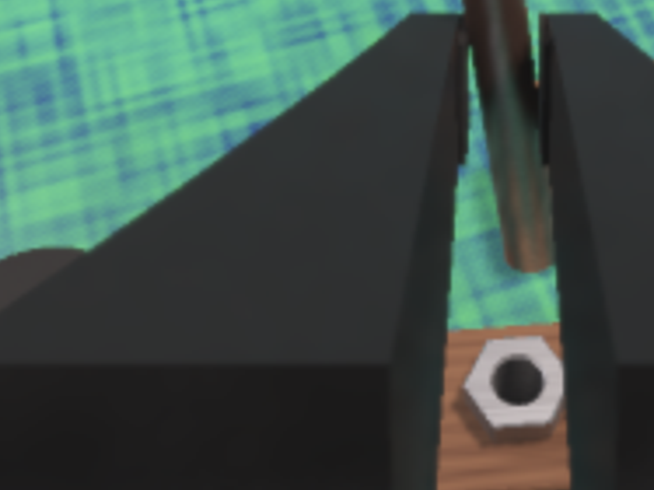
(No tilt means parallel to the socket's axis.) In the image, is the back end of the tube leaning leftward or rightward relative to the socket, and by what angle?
Leftward, 6.7°
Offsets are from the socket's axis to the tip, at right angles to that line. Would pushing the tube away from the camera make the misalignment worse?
No
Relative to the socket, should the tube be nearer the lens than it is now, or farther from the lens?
Farther
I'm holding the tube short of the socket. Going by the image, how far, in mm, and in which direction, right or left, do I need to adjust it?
1.6 mm, left
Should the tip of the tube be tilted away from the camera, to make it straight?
Yes
